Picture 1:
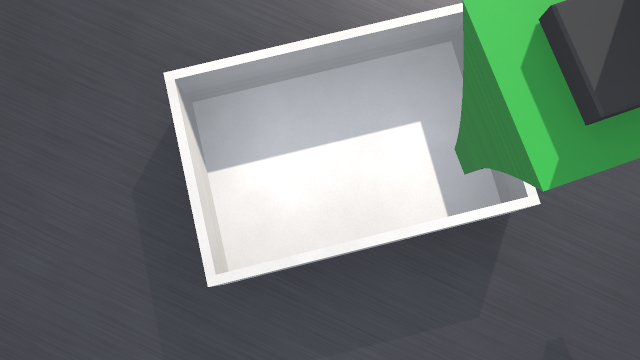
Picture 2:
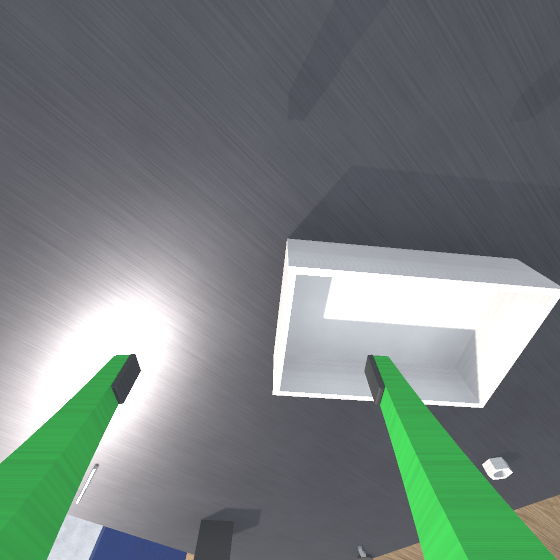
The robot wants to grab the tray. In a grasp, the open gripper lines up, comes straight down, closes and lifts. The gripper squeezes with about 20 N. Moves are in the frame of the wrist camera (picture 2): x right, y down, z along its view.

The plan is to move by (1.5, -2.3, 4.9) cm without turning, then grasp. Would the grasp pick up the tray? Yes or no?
Yes
